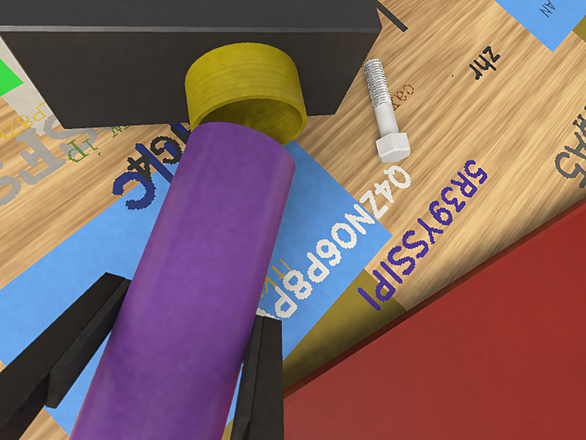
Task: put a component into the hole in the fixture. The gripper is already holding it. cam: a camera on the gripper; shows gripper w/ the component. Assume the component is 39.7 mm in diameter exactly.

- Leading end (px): (243, 156)
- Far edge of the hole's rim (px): (253, 152)
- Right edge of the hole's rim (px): (302, 122)
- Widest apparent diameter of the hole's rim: 106 px
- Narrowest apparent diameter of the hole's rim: 54 px
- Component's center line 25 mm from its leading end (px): (222, 218)
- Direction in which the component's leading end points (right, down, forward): [0.24, -0.90, 0.35]
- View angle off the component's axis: 62 degrees
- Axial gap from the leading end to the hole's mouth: 13 mm
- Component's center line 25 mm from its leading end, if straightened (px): (253, 221)
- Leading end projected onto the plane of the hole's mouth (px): (237, 124)
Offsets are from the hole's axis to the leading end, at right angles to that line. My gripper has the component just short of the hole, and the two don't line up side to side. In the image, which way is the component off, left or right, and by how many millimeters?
Left, 4 mm
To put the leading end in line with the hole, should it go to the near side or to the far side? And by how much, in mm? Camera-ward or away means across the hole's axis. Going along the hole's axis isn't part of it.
Far side, 5 mm
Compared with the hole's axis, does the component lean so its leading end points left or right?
Right
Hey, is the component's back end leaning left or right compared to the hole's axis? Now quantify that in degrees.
Left, 24 degrees
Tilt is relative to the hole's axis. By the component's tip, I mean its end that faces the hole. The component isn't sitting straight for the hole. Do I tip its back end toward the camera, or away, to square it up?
Away
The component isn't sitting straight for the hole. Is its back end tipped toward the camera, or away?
Toward
